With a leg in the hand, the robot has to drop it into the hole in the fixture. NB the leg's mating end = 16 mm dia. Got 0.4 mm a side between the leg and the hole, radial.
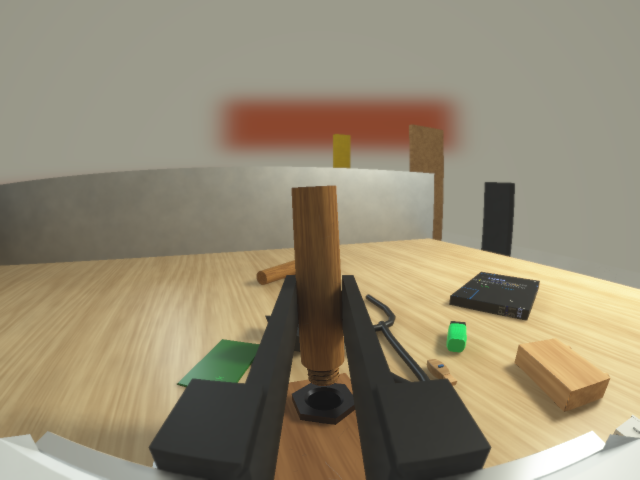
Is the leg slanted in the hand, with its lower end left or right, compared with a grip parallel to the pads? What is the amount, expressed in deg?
Right, 3°

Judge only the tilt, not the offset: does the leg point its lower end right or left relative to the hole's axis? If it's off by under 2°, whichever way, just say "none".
Right

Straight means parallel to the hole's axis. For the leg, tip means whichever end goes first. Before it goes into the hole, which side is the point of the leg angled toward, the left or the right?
It's angled toward the right.

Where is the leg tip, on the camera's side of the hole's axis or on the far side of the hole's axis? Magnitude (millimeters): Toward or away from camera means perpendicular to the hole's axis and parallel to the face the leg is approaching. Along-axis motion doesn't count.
Far side, 5 mm

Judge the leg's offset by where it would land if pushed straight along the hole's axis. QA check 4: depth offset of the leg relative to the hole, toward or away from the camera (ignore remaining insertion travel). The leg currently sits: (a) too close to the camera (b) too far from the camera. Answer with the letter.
b
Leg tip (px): (323, 377)
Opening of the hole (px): (324, 398)
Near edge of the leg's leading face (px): (323, 386)
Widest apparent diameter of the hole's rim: 34 px
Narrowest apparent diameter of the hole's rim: 20 px
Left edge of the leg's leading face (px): (309, 378)
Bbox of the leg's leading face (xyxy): [309, 370, 338, 386]
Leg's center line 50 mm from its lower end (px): (318, 283)
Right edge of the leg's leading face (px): (338, 377)
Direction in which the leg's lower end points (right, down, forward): [0.05, 0.99, 0.15]
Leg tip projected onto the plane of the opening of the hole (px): (323, 392)
